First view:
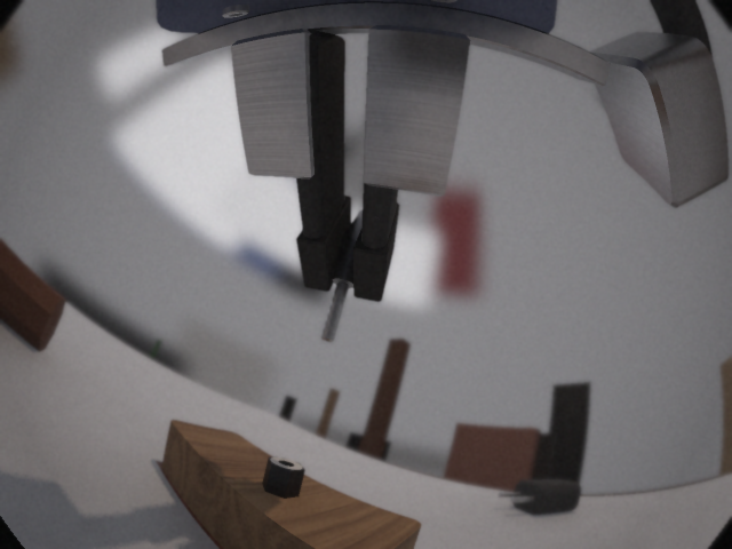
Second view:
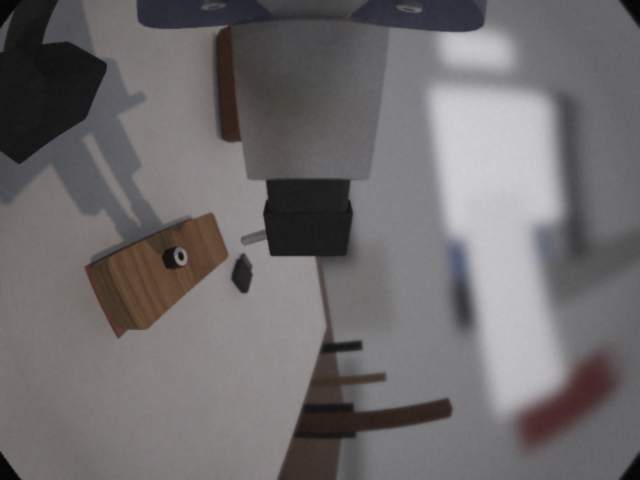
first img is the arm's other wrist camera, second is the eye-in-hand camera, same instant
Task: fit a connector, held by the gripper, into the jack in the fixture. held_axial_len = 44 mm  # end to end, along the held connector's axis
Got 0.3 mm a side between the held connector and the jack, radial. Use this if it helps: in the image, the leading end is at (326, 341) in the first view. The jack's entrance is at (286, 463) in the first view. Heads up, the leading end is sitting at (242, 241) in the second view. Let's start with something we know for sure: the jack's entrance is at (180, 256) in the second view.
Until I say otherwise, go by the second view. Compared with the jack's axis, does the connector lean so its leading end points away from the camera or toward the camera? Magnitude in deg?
away, 3°
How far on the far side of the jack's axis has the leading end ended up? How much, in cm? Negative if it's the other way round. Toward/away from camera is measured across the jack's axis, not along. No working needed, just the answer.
-0.2
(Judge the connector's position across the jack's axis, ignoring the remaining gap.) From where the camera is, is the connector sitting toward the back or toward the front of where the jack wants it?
front
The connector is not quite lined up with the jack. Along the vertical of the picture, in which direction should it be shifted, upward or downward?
Upward
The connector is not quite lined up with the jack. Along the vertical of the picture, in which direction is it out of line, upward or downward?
Downward
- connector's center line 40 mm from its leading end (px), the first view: (361, 223)
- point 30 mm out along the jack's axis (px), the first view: (312, 363)
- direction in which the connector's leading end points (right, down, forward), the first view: [-0.24, 0.89, -0.38]
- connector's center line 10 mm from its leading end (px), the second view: (263, 234)
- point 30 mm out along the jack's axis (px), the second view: (229, 241)
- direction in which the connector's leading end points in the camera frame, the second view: [-0.94, 0.25, 0.23]
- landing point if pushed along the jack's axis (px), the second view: (178, 259)
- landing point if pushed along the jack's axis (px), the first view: (294, 466)
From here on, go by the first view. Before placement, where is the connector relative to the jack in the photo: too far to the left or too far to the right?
It's too far to the right.
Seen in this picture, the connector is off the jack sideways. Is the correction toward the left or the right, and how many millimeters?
Toward the left, 2 mm
